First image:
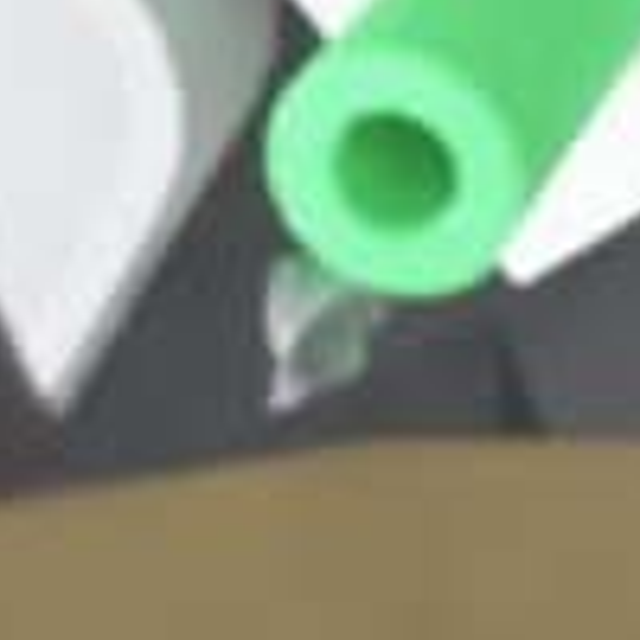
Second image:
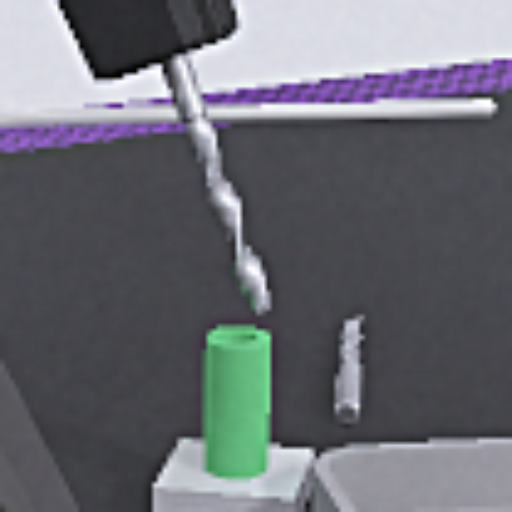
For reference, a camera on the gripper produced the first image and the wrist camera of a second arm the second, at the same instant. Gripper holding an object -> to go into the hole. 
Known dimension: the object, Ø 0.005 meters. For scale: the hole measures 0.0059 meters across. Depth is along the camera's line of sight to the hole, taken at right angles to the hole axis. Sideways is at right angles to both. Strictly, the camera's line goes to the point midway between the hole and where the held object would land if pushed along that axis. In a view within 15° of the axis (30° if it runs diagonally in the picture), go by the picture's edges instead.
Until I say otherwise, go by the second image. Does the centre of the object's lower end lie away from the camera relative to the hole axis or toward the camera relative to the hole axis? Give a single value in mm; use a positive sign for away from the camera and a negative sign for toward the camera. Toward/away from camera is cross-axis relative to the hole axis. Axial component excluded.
1
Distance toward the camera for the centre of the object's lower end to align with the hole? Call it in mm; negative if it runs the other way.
1
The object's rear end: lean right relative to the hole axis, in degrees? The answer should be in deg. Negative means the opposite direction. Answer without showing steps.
-21
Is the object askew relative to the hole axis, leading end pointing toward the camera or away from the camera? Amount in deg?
toward, 9 degrees
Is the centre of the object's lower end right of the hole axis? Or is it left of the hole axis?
right
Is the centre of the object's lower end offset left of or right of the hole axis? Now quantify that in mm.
right, 4 mm
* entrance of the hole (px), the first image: [393, 176]
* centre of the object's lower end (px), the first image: [327, 292]
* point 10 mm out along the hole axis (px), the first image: [316, 279]
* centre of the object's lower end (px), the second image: [261, 310]
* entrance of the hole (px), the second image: [238, 335]
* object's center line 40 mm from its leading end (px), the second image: [182, 85]
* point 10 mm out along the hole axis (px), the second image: [240, 279]
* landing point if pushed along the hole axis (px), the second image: [260, 333]
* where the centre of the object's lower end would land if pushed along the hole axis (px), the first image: [359, 249]
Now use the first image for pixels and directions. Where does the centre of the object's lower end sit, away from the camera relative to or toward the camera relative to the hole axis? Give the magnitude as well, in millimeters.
away, 4 mm
